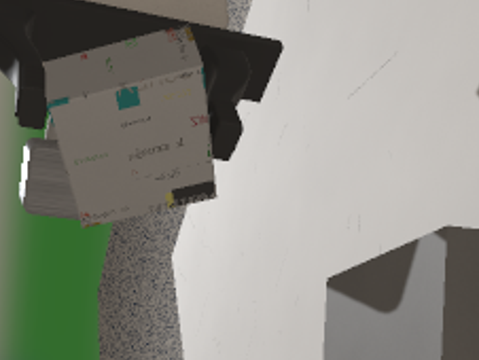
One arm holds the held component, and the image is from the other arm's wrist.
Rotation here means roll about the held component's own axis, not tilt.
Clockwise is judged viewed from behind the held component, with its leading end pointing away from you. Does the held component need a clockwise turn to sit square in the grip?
no

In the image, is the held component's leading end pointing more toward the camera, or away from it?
toward

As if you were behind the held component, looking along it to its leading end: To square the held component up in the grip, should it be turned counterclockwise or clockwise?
counterclockwise

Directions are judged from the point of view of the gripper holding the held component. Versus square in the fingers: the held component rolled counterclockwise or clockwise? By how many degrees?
25.7° clockwise

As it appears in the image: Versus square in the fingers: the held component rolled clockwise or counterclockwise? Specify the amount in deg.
25.7° counterclockwise
